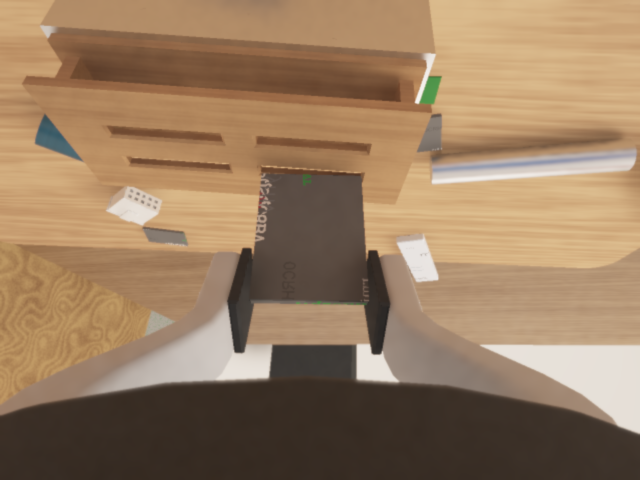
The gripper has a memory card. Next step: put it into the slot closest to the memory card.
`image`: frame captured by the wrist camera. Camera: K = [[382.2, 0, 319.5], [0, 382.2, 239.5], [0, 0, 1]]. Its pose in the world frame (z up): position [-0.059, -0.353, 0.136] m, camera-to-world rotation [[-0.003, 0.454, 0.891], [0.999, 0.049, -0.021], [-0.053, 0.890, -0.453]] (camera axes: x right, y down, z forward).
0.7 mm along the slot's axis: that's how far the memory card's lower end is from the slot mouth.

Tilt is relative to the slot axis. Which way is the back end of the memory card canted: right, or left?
It's canted right.

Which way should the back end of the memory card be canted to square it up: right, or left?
It should be canted left.

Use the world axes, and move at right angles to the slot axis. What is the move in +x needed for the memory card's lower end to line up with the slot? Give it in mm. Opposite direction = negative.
-0.1

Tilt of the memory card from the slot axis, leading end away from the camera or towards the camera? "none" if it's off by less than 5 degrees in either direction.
none

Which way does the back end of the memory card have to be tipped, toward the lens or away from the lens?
Away from the lens

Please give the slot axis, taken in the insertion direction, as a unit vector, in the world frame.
[0.00, 0.00, -1.00]

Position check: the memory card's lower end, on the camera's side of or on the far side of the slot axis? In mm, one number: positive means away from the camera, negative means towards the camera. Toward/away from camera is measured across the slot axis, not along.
0.1

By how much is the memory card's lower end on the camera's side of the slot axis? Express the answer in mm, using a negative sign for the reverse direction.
-0.1

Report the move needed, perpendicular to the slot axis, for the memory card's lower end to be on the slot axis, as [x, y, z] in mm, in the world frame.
[-0.1, -0.2, 0.0]

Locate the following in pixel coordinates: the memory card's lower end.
(311, 176)

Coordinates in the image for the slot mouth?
(310, 174)

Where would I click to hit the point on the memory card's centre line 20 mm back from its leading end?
(310, 250)

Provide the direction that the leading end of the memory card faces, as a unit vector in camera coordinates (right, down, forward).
[0.00, -0.87, 0.49]

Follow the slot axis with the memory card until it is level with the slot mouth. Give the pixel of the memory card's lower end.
(311, 174)

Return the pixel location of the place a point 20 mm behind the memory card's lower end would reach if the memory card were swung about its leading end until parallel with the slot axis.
(305, 251)
